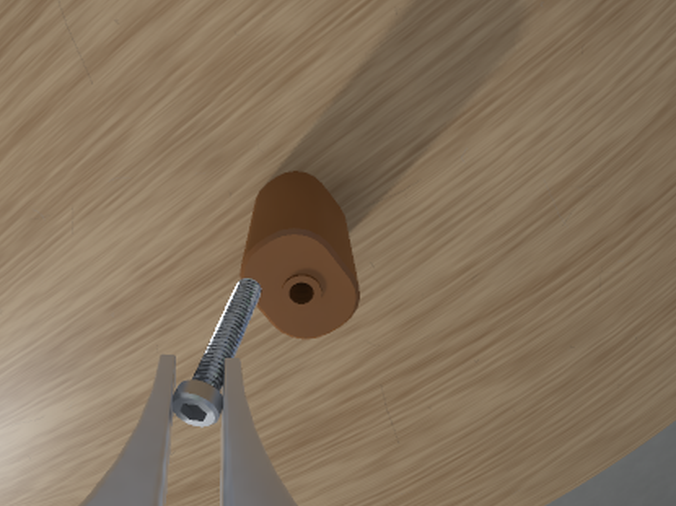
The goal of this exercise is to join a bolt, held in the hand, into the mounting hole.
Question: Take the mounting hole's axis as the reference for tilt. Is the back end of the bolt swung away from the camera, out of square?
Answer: Yes
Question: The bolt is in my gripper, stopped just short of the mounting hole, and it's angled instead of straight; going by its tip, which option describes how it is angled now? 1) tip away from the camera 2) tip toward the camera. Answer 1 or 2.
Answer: 2
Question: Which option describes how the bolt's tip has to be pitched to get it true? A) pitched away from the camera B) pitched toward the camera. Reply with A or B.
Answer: A
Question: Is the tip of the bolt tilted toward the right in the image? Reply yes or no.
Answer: yes
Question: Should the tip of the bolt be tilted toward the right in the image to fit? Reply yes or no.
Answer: no
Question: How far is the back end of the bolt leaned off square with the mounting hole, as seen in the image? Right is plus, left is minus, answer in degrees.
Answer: -9.8°
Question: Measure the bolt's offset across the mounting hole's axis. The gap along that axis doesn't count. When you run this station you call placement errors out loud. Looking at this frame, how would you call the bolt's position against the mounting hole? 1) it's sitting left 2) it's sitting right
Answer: 1
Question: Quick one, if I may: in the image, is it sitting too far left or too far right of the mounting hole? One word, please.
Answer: left
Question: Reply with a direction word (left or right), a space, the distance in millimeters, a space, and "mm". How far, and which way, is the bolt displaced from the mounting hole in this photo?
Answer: left 12.7 mm
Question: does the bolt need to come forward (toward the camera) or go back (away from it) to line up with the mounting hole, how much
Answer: back, 9.7 mm
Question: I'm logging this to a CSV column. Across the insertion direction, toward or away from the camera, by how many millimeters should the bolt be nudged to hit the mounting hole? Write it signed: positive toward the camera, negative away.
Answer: -9.7
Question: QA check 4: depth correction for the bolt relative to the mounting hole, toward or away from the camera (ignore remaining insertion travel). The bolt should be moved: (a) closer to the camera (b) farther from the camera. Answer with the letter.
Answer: b
